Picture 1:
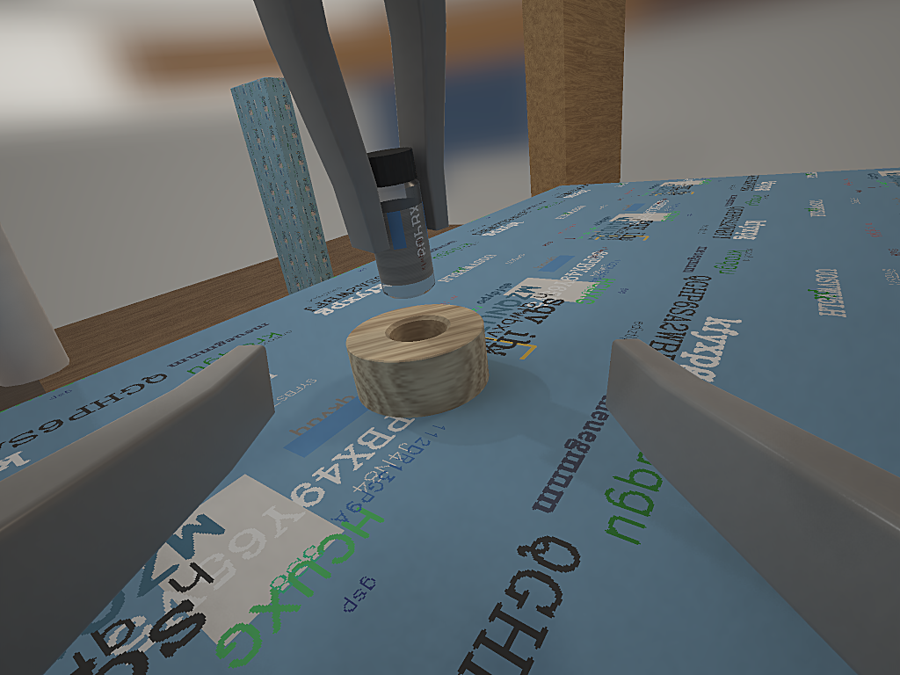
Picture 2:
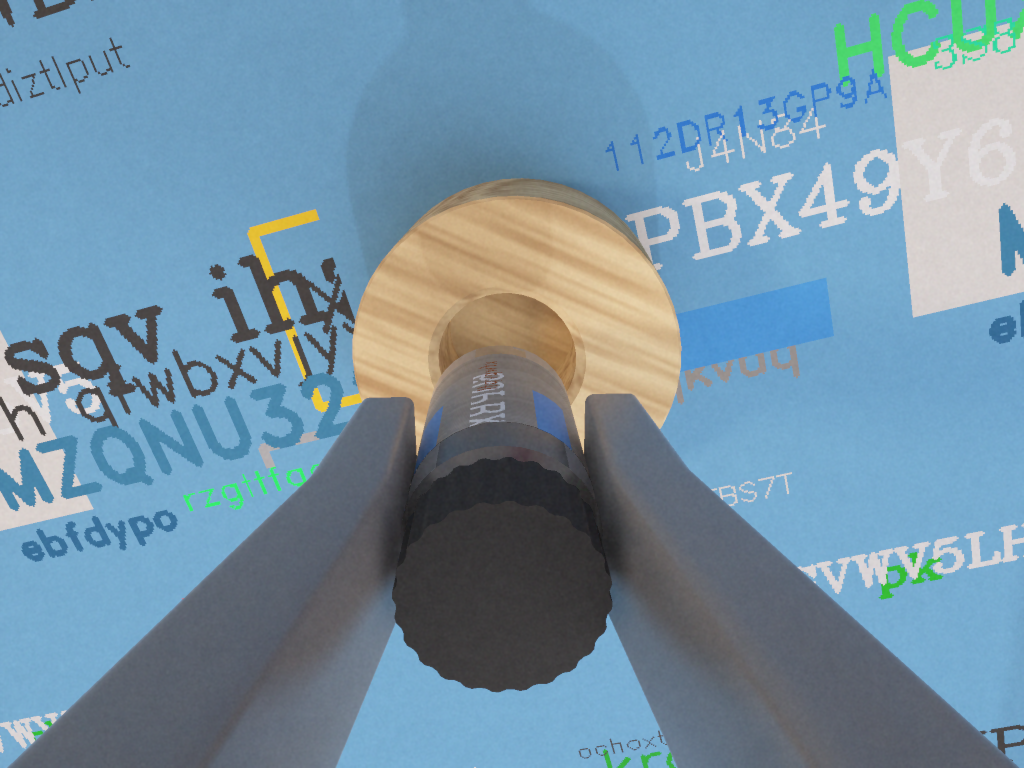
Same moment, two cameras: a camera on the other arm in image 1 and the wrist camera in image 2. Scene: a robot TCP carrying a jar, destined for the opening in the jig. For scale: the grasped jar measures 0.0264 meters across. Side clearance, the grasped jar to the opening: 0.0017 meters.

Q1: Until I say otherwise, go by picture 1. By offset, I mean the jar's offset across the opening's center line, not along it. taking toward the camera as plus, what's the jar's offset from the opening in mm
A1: -2.0 mm
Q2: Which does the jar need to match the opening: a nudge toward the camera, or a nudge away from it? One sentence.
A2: It needs a nudge toward the camera.
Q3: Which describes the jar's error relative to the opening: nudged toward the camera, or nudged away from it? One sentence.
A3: It's nudged away from the camera.
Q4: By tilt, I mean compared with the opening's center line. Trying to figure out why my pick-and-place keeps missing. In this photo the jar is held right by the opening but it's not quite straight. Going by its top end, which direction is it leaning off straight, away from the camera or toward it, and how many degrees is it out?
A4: Toward the camera, 5°
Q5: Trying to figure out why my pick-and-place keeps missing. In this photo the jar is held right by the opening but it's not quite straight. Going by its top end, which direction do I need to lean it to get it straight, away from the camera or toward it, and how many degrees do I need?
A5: Away from the camera, 5°
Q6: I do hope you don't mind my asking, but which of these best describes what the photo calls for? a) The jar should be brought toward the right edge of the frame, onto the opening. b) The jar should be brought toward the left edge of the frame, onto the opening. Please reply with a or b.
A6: a
